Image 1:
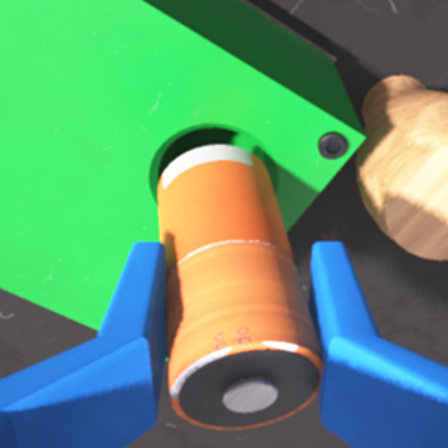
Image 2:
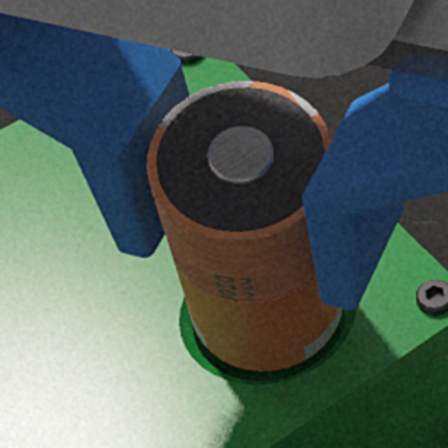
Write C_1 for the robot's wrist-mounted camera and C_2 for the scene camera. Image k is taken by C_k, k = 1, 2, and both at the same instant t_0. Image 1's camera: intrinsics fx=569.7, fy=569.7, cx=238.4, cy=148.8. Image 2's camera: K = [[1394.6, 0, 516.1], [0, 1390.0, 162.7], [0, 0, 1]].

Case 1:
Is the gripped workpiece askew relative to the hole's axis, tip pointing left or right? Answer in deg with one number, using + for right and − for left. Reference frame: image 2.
-1.4
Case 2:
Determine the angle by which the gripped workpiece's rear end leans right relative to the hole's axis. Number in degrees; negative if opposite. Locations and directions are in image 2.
1.4
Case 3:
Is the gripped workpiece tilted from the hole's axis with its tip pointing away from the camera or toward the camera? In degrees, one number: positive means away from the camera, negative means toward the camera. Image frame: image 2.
13.0
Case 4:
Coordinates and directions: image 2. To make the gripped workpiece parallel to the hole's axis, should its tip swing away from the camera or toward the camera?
toward
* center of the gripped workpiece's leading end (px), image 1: [214, 188]
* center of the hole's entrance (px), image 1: [213, 181]
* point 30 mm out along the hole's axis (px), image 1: [207, 264]
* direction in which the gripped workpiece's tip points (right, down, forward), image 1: [-0.15, -0.61, 0.78]
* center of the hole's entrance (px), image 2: [268, 309]
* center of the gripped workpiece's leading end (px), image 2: [267, 300]
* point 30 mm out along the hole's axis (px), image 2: [240, 198]
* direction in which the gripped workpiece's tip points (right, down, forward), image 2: [-0.08, 0.49, 0.87]
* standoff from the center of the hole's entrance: 2.8 mm
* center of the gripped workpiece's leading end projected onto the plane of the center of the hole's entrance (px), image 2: [269, 310]
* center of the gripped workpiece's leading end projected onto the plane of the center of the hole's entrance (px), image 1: [215, 182]
